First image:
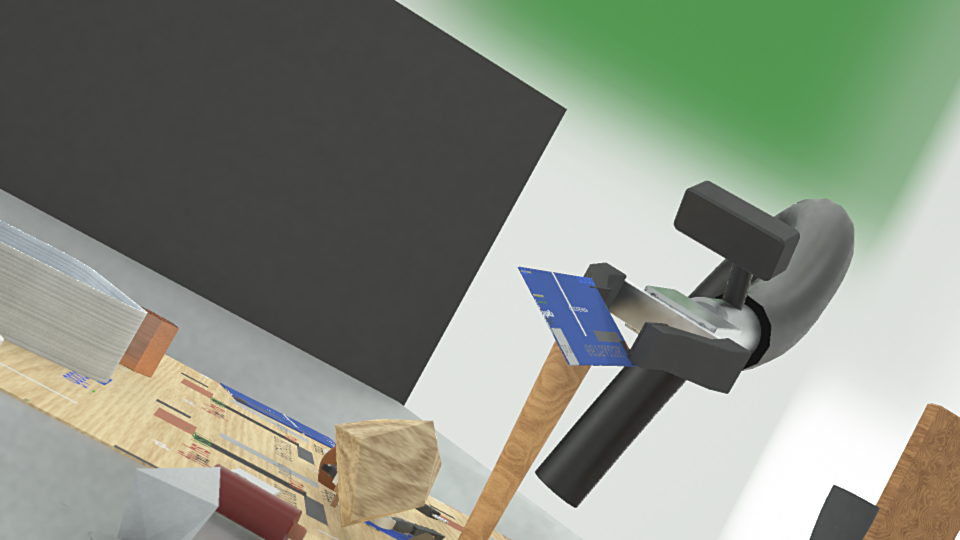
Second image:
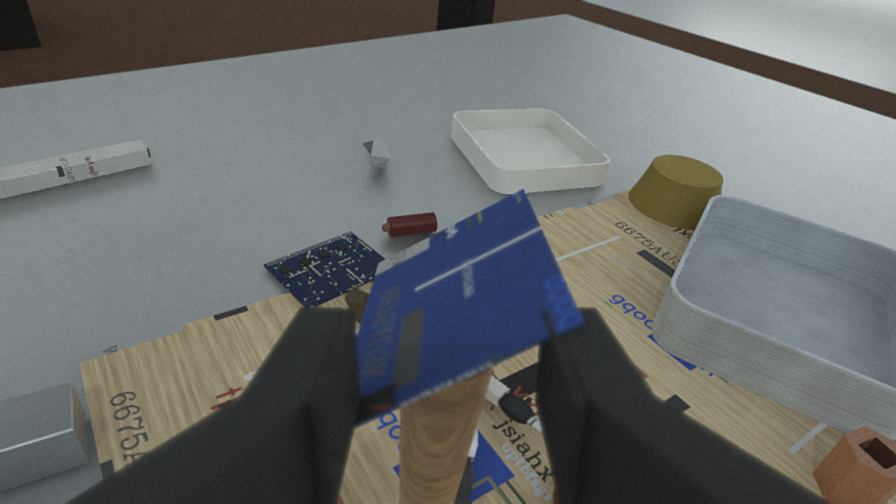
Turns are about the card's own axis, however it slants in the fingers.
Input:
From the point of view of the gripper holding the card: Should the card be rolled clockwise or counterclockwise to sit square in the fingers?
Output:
Clockwise
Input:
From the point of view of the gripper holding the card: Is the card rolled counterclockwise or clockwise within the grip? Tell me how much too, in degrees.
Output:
Counterclockwise, 29°
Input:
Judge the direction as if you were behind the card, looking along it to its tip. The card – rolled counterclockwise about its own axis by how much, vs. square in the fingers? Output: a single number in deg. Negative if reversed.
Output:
29
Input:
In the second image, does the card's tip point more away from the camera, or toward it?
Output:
Away
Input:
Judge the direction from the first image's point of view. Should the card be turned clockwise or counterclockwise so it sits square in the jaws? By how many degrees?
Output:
Counterclockwise, 29°
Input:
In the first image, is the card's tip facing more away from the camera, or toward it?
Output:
Toward
